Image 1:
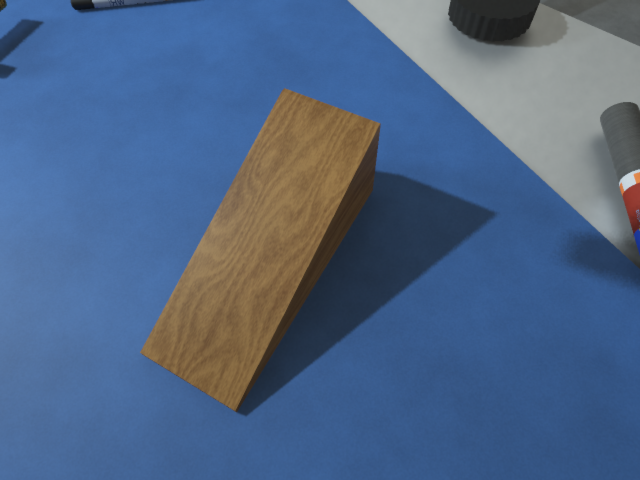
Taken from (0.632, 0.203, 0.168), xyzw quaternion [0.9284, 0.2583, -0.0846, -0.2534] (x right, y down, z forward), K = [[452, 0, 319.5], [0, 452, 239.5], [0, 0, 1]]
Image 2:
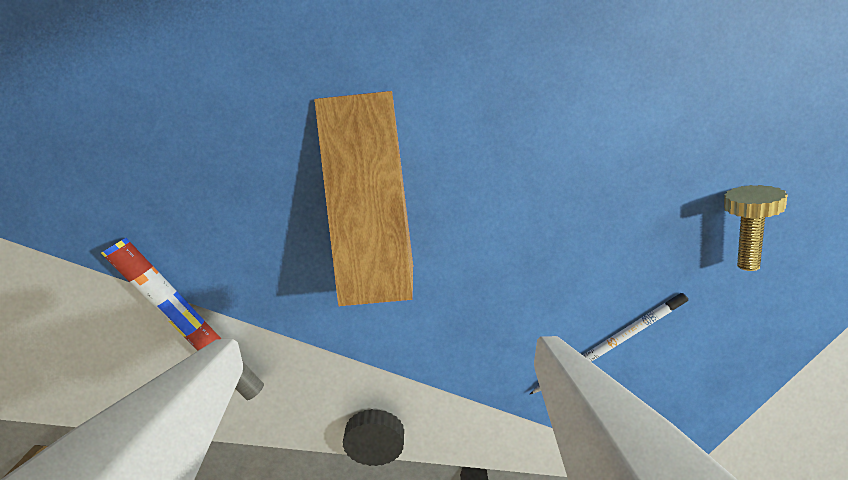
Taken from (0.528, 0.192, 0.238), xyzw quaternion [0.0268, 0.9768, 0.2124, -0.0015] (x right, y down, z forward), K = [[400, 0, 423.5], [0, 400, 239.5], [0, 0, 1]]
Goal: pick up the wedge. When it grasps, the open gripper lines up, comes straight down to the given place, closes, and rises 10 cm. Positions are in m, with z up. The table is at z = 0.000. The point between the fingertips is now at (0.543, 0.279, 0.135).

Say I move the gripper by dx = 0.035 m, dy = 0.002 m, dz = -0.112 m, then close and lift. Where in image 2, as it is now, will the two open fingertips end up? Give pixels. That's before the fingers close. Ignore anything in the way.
(258, 230) and (424, 229)

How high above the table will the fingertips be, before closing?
0.023 m

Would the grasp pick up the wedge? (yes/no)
yes

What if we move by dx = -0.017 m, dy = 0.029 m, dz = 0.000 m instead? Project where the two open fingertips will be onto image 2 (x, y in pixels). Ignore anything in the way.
(306, 417) and (576, 413)

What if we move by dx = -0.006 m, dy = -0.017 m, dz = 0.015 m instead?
(225, 342) and (576, 339)

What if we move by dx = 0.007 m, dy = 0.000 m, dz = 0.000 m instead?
(219, 354) and (514, 352)

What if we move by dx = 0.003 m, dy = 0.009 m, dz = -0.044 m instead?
(280, 302) and (500, 300)
